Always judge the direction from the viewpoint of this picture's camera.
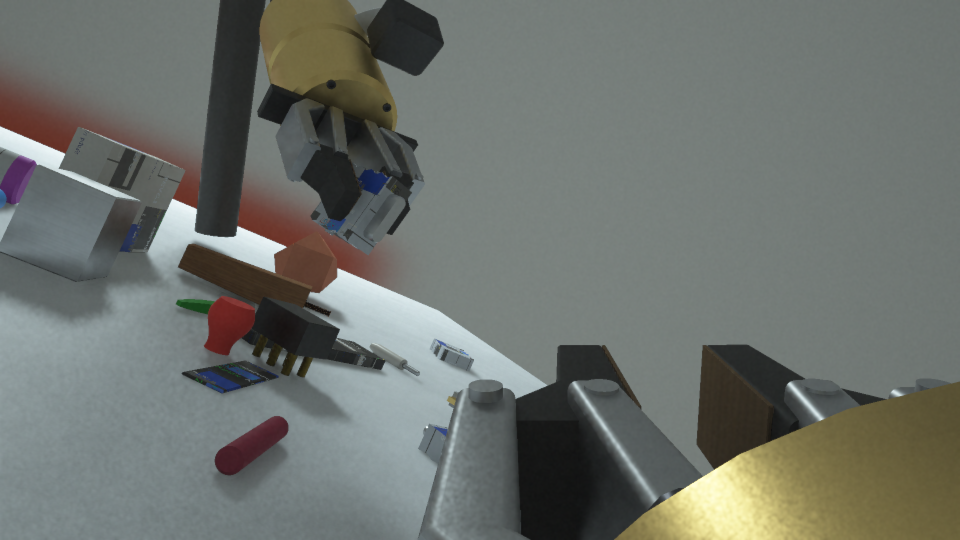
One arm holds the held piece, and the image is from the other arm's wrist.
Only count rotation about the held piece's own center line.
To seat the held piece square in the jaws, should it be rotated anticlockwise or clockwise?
anticlockwise
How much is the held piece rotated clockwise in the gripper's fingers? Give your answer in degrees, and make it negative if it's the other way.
19
